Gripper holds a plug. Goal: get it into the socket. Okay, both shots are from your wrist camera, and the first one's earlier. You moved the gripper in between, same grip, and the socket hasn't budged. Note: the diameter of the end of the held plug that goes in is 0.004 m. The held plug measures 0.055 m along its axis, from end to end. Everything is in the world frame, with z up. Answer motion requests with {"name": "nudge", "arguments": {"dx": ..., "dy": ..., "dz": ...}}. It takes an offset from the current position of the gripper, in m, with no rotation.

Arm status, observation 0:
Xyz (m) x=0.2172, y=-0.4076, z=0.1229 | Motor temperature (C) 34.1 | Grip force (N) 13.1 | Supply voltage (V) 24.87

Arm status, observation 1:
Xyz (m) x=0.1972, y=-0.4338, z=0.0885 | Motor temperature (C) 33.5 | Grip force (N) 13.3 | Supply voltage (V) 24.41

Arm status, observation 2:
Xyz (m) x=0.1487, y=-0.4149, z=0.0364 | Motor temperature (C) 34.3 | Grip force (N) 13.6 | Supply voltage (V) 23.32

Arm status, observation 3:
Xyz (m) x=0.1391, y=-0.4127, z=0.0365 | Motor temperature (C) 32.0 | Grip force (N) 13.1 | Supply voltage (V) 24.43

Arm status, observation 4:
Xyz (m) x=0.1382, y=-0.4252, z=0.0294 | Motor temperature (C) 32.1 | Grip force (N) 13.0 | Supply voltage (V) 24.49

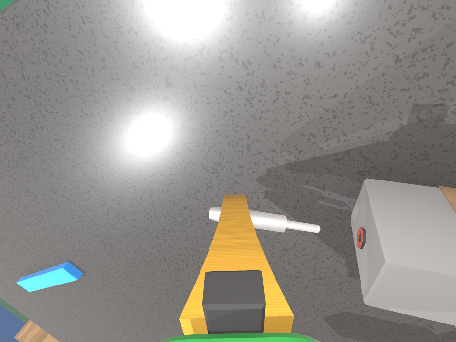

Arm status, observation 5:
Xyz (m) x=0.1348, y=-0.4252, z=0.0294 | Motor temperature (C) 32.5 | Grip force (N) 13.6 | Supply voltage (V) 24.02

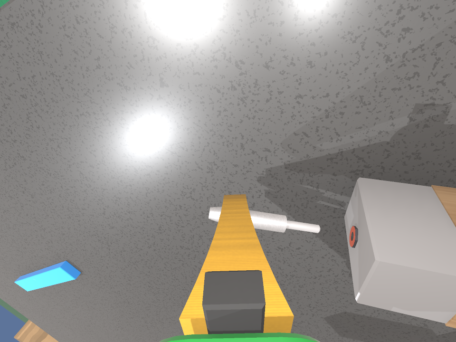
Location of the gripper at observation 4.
x=0.1382, y=-0.4252, z=0.0294
